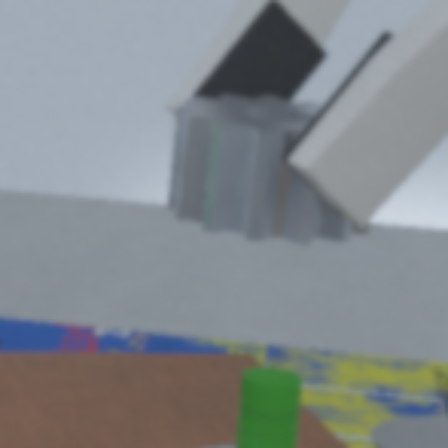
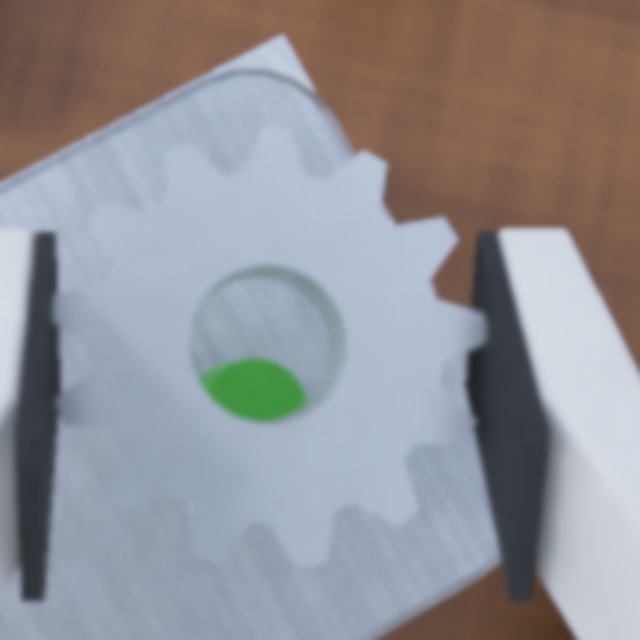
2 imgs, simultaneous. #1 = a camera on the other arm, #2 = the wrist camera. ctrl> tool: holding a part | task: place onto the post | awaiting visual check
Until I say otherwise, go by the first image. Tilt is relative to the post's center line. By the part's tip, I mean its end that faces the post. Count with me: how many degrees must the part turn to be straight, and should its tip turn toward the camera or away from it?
2.8 degrees, toward the camera.

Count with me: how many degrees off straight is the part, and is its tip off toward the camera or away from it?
2.8 degrees, away from the camera.

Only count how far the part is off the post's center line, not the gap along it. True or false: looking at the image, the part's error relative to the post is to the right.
False

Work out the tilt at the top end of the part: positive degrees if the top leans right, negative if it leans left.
+1.6°

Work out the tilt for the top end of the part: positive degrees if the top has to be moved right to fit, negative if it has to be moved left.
-1.6°

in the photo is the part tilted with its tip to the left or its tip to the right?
left

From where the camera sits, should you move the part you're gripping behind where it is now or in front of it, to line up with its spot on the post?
Behind

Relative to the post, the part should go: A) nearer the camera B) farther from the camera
B
